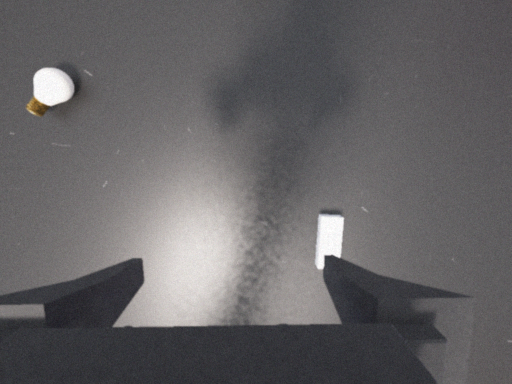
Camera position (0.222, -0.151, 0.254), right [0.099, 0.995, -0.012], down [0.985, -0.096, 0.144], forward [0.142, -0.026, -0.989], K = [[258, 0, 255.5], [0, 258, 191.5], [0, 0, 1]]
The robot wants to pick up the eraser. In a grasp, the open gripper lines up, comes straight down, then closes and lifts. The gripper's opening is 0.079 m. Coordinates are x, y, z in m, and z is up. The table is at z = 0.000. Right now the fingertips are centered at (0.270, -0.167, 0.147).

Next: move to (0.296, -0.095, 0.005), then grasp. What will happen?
It's held firmly, and lifts cleanly.
